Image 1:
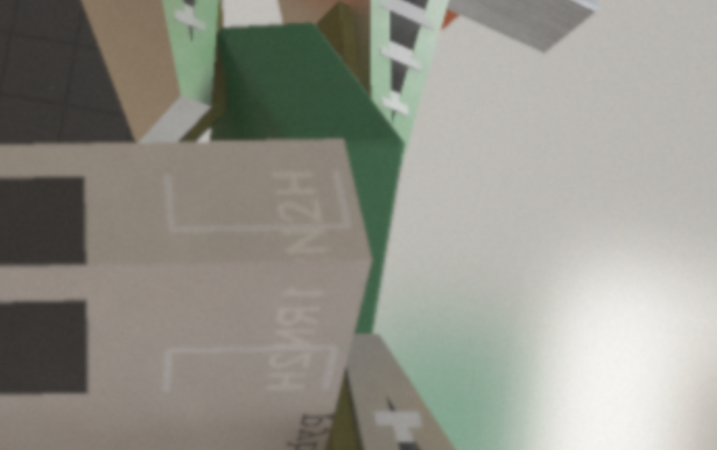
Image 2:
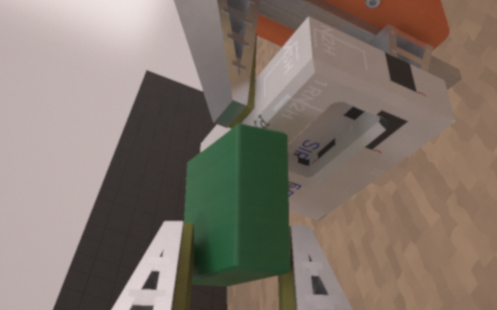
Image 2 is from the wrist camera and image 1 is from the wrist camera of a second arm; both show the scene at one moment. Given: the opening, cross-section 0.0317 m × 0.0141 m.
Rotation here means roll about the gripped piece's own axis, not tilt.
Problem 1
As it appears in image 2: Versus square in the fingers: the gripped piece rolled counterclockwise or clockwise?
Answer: clockwise
